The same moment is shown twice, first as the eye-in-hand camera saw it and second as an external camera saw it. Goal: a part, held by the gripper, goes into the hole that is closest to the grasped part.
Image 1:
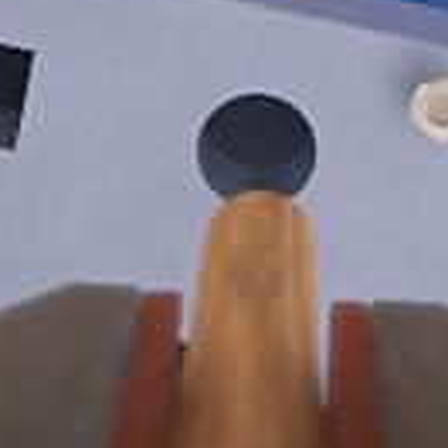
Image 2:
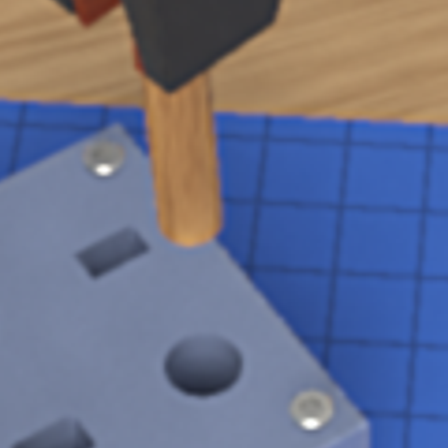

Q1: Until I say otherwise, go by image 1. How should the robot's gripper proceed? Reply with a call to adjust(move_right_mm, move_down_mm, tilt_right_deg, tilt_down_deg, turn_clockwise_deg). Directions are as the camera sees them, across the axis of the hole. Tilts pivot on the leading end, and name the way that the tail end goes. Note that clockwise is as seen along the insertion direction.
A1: adjust(-0.7, -0.4, 0, 0, 0)
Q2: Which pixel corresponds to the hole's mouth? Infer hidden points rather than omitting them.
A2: (256, 151)
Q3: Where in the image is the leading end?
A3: (259, 241)
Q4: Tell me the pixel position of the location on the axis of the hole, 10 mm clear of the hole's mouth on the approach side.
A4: (254, 176)
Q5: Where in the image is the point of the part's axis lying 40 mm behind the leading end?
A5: (249, 421)
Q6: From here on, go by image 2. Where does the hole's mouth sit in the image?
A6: (203, 365)
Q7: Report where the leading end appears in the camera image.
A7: (190, 224)
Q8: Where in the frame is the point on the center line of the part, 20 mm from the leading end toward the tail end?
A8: (179, 117)
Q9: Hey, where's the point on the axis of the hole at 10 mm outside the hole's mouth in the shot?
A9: (199, 320)
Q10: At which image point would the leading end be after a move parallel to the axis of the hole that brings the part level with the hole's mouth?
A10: (205, 369)
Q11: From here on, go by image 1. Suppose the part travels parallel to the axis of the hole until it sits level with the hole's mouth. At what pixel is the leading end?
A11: (264, 155)
